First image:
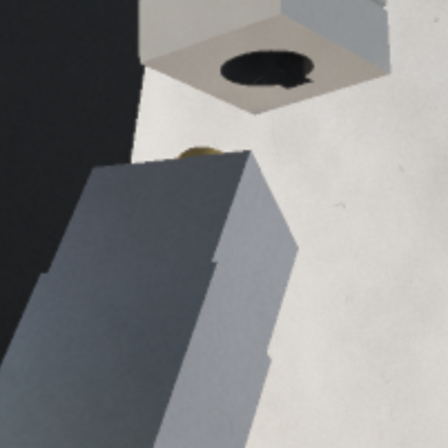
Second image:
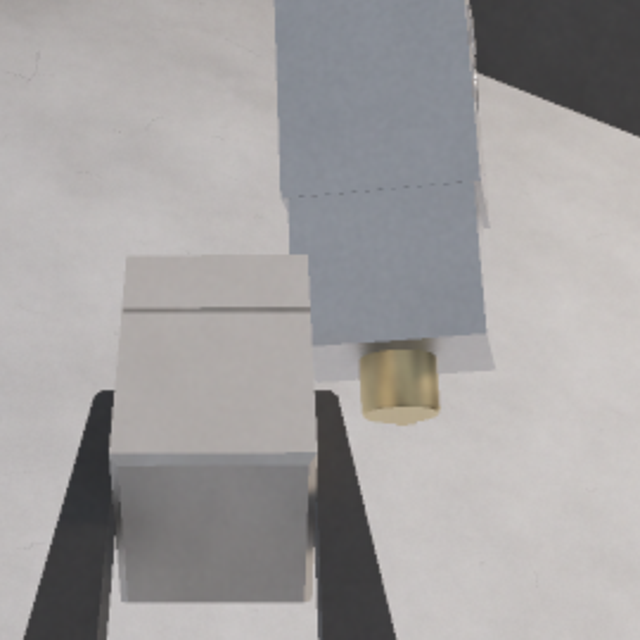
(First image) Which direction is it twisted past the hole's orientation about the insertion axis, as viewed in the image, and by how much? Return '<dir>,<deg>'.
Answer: clockwise,12
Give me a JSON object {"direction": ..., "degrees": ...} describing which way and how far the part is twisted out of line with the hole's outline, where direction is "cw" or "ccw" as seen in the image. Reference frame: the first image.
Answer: {"direction": "cw", "degrees": 12}
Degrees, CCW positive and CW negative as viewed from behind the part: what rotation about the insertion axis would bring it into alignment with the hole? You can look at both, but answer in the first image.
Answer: 12°
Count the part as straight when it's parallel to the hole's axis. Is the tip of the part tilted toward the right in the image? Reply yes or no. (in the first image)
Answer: yes
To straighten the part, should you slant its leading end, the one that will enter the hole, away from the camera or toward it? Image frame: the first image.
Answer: toward
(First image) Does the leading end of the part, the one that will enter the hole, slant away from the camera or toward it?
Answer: away
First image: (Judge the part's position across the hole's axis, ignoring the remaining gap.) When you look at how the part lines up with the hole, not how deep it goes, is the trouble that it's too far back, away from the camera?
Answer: Yes
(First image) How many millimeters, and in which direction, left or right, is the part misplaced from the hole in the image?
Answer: 6.4 mm, left
